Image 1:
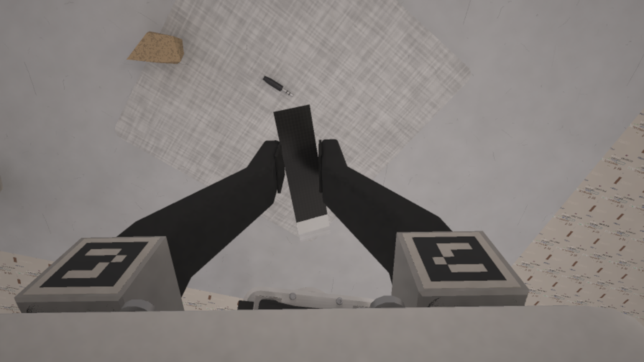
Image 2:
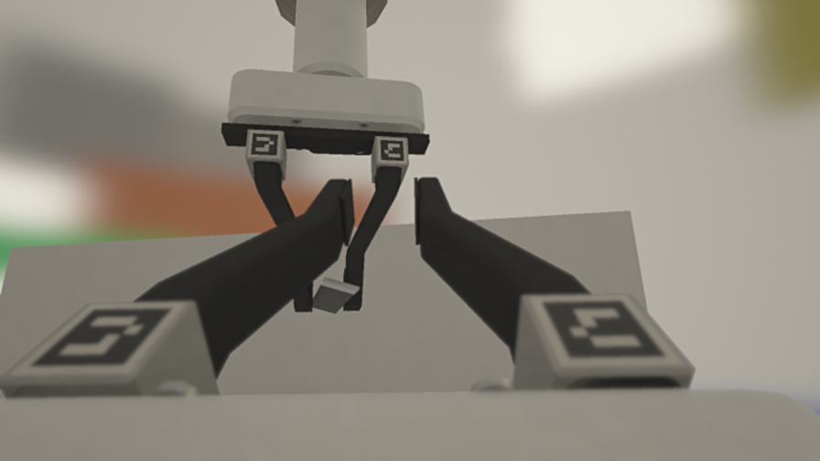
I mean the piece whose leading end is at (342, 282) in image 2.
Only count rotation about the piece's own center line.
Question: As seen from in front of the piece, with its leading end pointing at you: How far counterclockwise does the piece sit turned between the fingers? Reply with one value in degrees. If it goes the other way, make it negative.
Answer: -15.6

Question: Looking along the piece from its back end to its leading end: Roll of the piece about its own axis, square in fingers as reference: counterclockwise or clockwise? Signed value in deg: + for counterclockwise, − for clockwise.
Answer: 15.6
